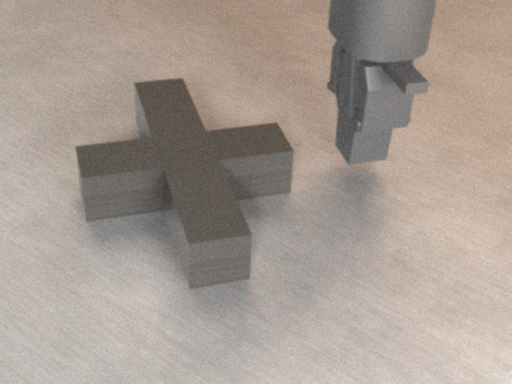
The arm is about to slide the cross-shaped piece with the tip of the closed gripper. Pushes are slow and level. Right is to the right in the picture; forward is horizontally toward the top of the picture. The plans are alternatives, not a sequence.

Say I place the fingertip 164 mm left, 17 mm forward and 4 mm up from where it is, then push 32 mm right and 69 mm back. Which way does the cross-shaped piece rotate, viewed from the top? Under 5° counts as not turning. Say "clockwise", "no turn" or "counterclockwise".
counterclockwise

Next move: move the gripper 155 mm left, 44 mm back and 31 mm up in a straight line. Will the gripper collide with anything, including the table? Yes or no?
Yes

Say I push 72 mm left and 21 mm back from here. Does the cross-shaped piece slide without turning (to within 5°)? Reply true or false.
true

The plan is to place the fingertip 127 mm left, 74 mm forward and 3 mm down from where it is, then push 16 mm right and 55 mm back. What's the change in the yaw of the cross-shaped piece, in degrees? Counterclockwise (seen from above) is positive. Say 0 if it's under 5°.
0

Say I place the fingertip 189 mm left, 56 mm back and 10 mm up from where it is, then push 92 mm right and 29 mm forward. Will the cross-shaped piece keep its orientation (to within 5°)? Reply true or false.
true
